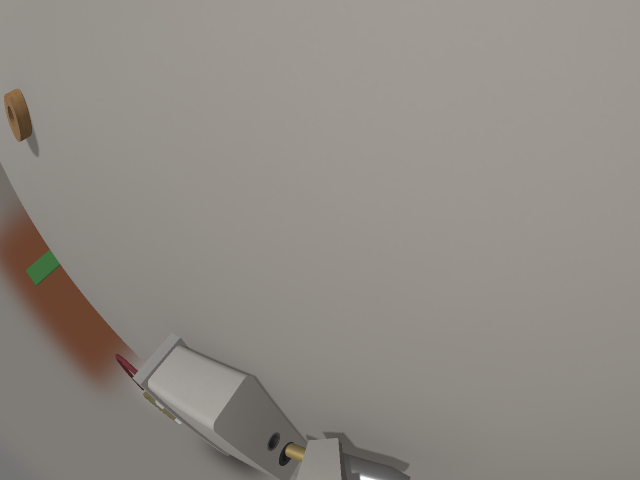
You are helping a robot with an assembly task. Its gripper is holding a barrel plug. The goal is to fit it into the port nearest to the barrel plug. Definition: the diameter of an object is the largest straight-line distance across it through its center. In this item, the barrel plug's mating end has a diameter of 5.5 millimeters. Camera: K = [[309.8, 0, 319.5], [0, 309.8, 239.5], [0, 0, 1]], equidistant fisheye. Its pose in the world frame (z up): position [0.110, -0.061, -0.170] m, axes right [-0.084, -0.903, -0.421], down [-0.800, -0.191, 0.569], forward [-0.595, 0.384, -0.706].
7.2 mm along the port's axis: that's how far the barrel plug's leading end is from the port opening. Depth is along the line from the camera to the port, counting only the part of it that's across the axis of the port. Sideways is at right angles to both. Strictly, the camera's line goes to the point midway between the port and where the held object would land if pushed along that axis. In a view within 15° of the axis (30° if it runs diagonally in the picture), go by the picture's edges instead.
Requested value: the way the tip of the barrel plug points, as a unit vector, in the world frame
[-0.17, 0.99, 0.00]
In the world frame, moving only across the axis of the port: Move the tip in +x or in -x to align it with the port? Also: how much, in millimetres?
1.6 mm -x
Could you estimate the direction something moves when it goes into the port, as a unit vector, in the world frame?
[-0.17, 0.99, 0.00]
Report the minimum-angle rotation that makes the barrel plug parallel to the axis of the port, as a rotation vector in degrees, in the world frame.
[0, 0, 0]
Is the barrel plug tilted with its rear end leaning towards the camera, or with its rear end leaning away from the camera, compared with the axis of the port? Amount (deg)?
0°
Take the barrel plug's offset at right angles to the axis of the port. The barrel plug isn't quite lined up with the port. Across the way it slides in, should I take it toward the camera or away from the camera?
away
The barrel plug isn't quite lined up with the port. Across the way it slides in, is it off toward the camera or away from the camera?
toward
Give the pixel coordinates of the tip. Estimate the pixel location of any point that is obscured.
(288, 448)
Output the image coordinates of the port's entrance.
(273, 441)
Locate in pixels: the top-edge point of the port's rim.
(277, 434)
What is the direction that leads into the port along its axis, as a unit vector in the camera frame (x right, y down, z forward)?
[-0.88, -0.05, 0.48]
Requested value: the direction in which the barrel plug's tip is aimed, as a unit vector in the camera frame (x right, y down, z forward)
[-0.88, -0.05, 0.48]
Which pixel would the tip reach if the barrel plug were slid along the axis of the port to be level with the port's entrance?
(271, 441)
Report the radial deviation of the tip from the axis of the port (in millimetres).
1.7
